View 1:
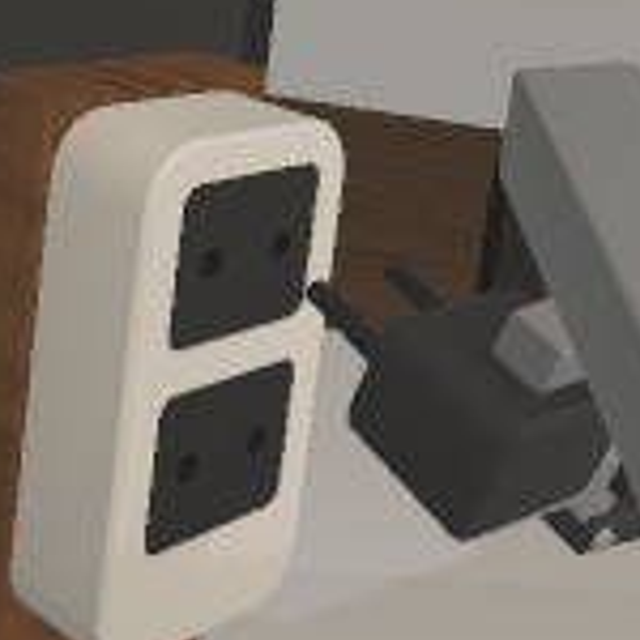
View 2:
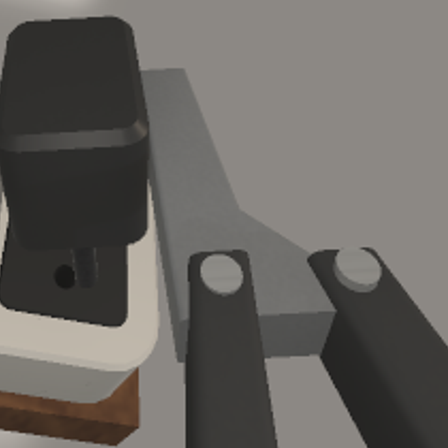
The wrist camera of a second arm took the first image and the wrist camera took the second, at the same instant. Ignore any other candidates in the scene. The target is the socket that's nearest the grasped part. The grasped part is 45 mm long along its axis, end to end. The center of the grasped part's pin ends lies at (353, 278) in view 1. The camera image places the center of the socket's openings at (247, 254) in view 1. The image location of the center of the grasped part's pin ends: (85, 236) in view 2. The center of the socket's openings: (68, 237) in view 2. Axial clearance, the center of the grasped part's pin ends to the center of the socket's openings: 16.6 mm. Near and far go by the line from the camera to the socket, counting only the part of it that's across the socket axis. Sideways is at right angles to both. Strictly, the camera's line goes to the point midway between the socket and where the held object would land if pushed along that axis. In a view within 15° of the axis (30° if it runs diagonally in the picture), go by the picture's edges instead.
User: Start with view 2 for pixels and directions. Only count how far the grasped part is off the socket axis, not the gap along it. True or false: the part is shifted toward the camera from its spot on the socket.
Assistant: True
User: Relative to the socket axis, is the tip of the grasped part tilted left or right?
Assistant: right
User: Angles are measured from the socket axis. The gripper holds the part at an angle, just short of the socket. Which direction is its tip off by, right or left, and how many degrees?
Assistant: Right, 20.1 degrees
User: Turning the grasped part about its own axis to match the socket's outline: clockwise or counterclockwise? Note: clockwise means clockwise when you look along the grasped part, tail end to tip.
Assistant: clockwise
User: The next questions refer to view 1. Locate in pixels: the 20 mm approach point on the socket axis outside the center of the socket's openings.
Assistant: (340, 293)
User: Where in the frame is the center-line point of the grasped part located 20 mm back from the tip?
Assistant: (435, 357)
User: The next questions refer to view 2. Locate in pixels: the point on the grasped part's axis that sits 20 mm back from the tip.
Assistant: (79, 170)
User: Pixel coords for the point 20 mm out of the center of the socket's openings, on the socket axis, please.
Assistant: (91, 192)
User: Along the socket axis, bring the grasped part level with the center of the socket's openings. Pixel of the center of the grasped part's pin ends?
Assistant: (65, 271)
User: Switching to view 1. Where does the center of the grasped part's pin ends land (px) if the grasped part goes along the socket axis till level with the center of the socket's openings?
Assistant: (277, 247)
